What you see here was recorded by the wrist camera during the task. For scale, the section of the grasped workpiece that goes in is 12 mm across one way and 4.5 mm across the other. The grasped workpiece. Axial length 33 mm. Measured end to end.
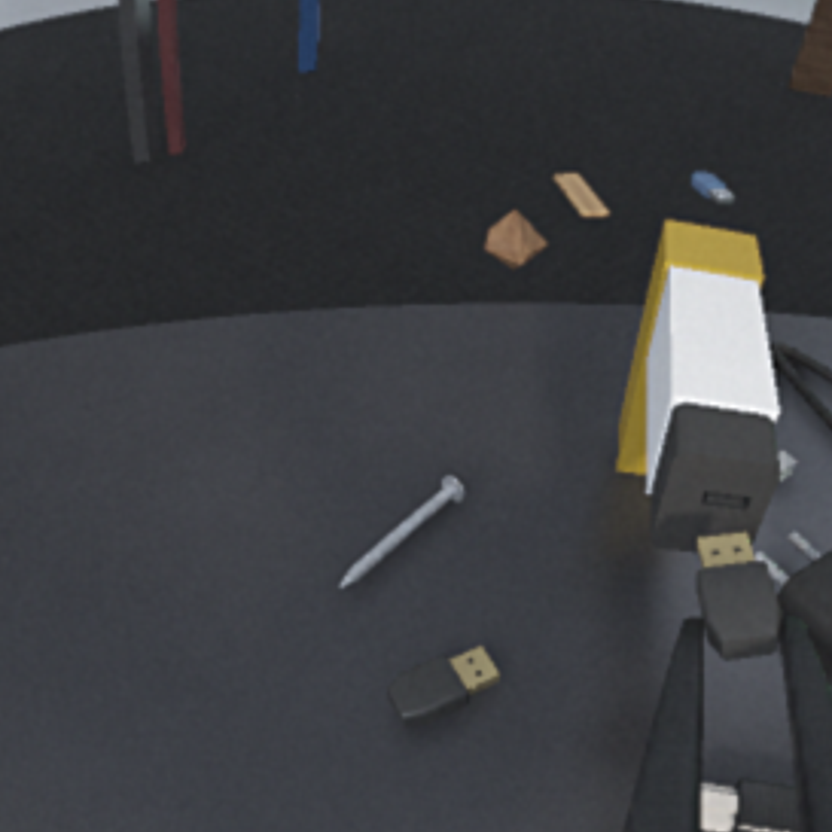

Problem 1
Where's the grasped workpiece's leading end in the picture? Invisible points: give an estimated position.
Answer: [722, 541]
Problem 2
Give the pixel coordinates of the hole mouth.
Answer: [726, 500]
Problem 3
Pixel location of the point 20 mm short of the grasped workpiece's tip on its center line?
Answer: [737, 602]
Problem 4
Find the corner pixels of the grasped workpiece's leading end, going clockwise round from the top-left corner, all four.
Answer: [697, 537], [746, 531], [746, 545], [697, 551]
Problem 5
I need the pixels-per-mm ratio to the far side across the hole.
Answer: 2.7
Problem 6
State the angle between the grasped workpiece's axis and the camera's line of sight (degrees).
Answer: 45
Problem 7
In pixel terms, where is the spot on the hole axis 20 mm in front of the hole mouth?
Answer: [730, 559]
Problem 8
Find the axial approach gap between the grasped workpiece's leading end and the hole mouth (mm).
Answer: 18
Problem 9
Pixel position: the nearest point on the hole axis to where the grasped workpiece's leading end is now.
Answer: [730, 552]
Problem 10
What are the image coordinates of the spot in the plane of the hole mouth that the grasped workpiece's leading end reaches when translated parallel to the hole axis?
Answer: [718, 489]
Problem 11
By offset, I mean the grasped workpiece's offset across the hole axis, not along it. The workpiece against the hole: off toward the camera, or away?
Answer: toward the camera
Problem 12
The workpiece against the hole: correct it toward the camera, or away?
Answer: away
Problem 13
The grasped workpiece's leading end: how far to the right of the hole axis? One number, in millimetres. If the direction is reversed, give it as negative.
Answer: -2
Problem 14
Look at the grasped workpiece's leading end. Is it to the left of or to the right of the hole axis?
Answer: Left
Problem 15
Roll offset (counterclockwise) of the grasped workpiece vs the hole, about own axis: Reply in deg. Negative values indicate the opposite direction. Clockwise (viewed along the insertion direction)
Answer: 14
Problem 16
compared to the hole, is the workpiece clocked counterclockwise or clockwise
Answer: counterclockwise
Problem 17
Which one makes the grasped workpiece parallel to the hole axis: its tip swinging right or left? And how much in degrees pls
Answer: 7° right
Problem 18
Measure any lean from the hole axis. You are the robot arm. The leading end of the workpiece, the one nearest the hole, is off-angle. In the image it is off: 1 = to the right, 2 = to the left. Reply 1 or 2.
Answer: 2
